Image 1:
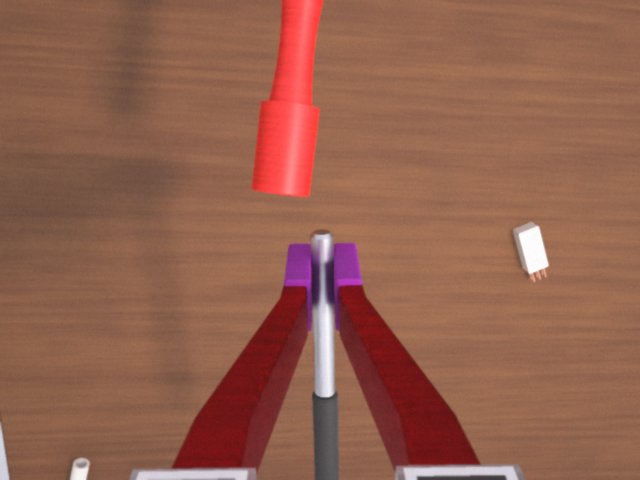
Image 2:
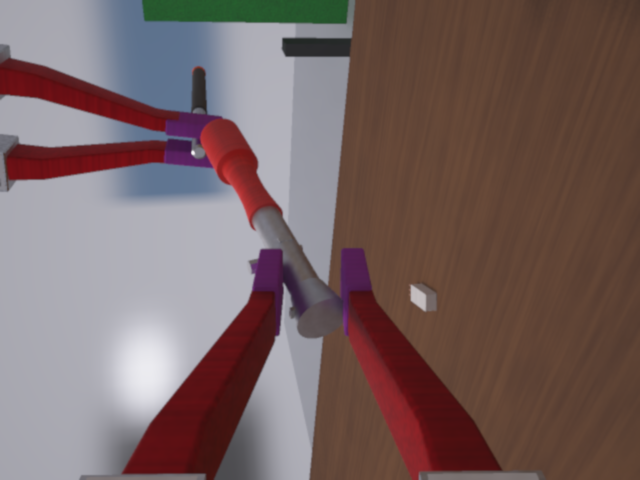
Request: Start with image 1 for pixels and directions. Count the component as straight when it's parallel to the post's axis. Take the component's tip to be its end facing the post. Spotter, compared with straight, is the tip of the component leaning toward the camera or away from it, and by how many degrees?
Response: Toward the camera, 14.3°
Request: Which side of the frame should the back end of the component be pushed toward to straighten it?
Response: Left
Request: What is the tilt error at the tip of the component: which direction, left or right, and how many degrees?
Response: Left, 8.7°
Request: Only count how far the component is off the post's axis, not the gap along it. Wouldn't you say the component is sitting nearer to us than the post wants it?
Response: No
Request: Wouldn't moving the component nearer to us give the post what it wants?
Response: Yes
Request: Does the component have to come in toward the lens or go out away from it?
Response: in
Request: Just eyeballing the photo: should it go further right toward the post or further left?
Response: It should go further right.
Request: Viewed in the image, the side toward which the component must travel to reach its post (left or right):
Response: Right
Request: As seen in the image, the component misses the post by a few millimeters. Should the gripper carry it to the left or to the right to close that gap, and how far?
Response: To the right, 10.4 mm
